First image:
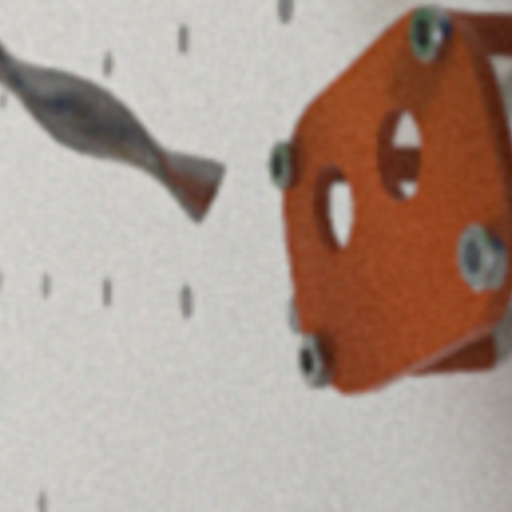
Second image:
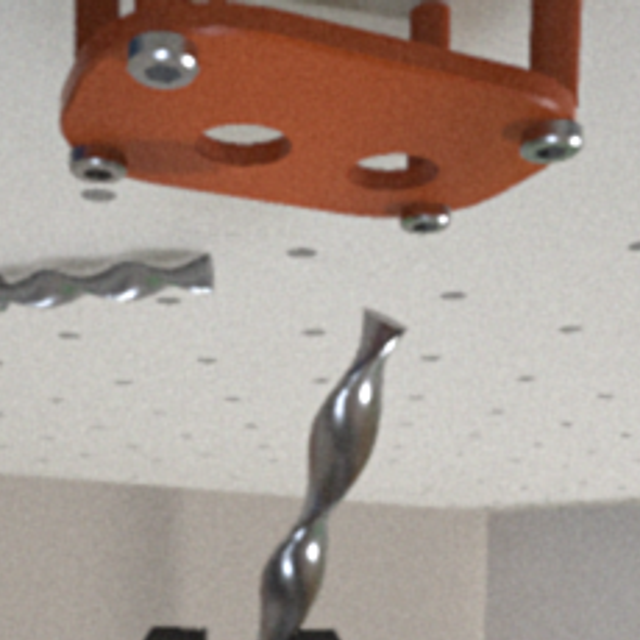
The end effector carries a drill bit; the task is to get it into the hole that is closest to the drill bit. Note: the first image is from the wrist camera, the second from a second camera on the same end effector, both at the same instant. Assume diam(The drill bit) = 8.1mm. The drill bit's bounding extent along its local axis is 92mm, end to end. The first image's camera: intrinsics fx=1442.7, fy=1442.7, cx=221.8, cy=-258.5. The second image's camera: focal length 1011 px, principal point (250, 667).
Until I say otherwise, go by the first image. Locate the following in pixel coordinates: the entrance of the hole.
(331, 206)
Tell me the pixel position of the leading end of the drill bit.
(211, 194)
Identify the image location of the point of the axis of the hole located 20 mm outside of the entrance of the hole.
(176, 209)
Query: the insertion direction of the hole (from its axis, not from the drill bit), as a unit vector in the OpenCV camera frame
[0.93, 0.10, 0.36]
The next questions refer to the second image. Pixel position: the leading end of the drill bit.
(384, 318)
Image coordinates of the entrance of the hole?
(392, 173)
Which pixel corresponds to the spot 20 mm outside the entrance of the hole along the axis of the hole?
(388, 358)
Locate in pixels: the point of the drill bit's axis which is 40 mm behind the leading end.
(278, 617)
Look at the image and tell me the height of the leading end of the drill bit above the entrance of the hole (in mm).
15.2 mm
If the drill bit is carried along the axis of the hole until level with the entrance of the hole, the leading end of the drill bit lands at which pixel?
(387, 180)
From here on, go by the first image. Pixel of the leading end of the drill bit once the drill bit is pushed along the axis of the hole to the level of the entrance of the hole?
(327, 193)
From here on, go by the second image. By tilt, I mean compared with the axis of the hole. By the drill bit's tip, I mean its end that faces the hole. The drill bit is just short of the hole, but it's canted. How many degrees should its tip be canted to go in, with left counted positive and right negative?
+19°
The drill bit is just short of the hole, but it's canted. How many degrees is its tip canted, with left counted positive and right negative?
-19°
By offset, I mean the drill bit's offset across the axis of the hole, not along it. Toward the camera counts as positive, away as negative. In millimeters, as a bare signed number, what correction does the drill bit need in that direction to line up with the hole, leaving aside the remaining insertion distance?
1.8
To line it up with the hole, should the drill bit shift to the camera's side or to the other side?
the camera's side
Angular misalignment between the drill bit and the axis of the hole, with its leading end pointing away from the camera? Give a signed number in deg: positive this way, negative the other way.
-23
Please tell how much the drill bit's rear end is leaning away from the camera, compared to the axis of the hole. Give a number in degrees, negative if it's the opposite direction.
23
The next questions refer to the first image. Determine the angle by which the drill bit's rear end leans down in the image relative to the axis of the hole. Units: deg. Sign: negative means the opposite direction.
-29
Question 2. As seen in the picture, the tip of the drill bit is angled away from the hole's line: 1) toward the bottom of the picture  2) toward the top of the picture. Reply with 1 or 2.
1
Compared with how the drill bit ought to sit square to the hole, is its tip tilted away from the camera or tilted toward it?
Toward it
